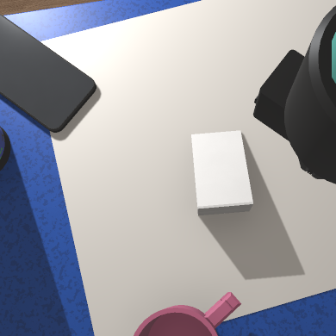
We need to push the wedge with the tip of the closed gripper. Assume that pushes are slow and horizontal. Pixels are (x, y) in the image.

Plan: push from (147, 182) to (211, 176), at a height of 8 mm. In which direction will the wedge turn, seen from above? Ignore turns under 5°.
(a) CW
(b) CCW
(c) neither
a
